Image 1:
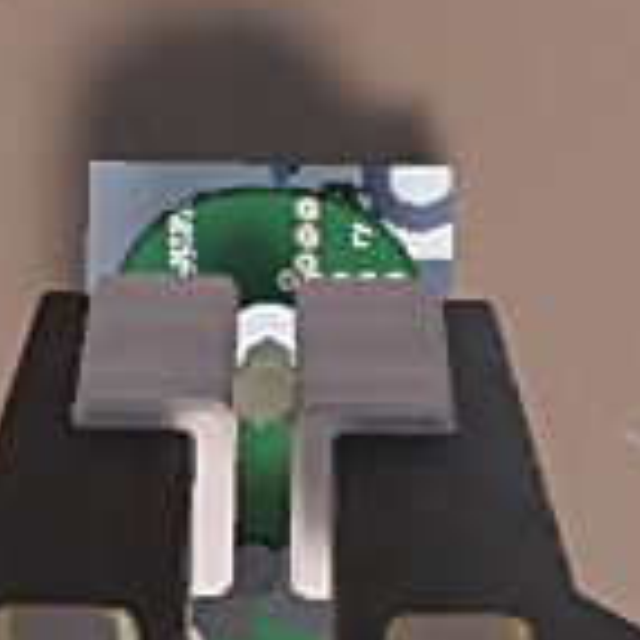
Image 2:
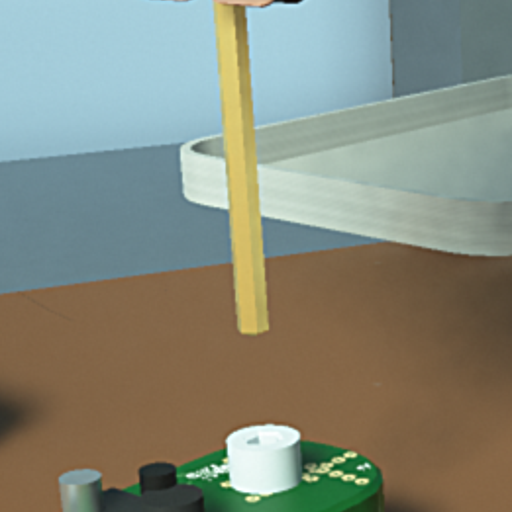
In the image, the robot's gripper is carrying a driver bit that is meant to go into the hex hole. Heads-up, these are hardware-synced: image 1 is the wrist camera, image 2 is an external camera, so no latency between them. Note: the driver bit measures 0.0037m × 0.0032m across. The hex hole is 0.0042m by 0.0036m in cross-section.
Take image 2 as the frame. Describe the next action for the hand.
It's lined up and straight, so slide it straight in.
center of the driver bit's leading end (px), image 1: [265, 367]
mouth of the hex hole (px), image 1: [268, 361]
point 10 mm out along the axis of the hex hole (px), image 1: [267, 364]
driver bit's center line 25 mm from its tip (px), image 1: [265, 375]
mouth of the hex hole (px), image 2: [263, 438]
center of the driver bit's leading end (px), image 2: [253, 331]
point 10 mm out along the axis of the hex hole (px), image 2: [257, 360]
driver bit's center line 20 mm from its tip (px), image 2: [241, 164]
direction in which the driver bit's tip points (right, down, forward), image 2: [0.01, 0.93, 0.36]
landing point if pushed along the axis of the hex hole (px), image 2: [261, 437]
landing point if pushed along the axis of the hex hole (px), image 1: [265, 362]
